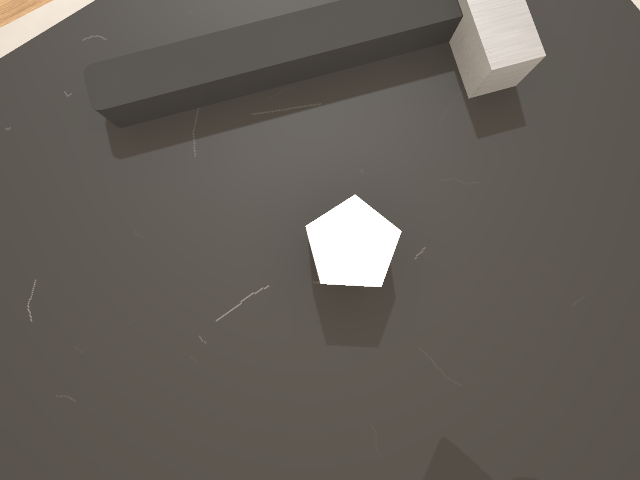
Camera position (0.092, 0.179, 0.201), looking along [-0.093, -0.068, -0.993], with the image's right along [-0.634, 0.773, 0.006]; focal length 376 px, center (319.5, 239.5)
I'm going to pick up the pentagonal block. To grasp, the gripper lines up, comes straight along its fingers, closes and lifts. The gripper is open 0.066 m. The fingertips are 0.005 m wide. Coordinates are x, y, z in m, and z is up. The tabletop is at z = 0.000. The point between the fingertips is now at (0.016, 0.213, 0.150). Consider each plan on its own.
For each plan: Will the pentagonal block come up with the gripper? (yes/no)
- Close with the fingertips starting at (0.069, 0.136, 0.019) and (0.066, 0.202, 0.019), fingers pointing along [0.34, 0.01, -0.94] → yes
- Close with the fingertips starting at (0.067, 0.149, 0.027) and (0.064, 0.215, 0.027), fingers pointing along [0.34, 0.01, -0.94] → yes
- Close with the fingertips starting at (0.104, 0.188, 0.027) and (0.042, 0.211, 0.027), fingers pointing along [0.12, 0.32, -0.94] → no
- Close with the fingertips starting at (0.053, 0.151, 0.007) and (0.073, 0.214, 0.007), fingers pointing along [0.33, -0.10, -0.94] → yes
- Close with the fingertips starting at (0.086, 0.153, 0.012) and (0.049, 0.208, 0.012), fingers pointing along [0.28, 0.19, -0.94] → yes
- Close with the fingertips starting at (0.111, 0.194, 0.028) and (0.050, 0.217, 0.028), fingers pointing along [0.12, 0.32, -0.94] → no
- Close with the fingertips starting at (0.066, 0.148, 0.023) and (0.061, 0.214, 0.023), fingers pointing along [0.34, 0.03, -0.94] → yes
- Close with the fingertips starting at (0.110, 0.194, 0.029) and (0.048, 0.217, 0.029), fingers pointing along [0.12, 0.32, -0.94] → no
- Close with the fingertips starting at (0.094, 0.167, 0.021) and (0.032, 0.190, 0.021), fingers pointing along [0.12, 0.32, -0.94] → yes
